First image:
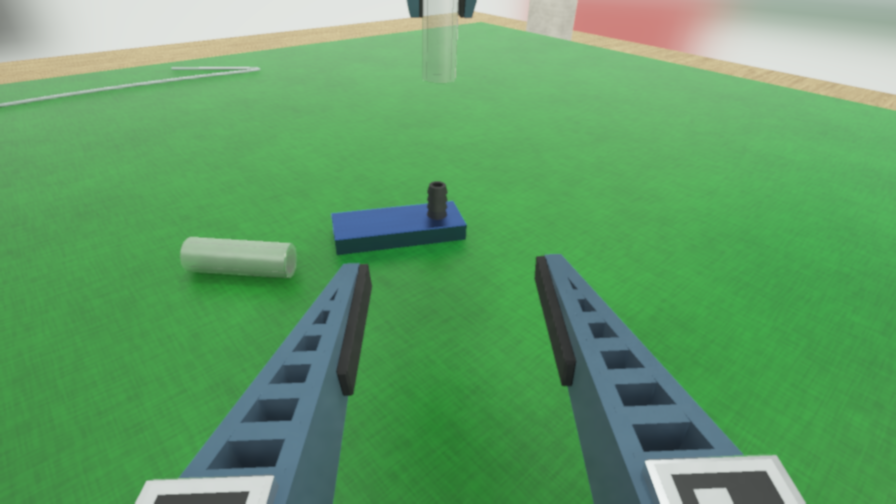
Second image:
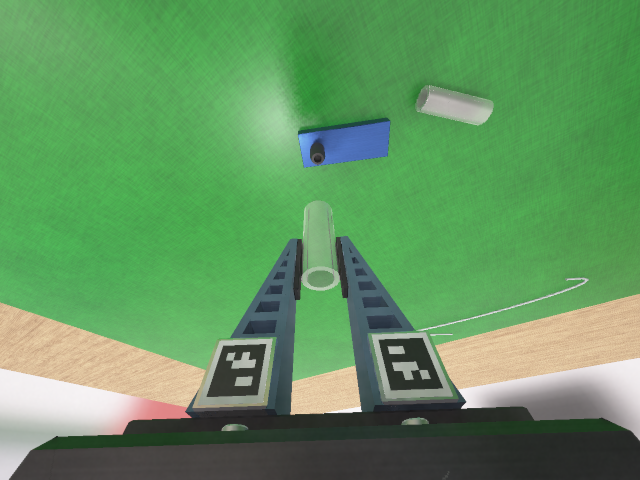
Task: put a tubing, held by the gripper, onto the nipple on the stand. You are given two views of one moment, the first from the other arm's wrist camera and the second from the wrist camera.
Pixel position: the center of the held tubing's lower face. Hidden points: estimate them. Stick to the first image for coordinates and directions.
[438, 78]

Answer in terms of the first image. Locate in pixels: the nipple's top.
[437, 184]

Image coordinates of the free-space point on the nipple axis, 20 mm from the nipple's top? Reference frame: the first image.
[438, 152]

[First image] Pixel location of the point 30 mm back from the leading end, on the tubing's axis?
[439, 16]

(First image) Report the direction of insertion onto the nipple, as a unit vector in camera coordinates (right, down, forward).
[-0.03, 0.82, 0.57]

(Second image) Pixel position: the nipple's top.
[317, 159]

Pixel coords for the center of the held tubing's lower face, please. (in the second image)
[318, 212]

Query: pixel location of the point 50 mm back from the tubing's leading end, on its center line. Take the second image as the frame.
[320, 273]

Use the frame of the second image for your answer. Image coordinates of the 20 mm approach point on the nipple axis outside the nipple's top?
[318, 170]

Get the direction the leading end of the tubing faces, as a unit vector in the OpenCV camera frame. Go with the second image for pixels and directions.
[-0.02, -0.66, 0.75]

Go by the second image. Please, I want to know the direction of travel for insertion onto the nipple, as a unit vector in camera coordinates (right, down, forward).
[-0.02, -0.66, 0.75]

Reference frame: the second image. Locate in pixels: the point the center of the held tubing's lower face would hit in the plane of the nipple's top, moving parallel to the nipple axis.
[316, 172]

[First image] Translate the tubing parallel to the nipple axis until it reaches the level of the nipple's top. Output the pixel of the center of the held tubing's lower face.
[436, 175]

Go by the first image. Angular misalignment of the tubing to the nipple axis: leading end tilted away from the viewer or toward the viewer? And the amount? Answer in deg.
0.0°

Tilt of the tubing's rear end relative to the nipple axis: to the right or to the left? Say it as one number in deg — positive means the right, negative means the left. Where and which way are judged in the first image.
0.0

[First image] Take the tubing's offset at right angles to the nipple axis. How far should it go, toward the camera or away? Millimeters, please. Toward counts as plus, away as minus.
+11.7 mm

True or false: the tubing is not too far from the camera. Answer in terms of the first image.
False
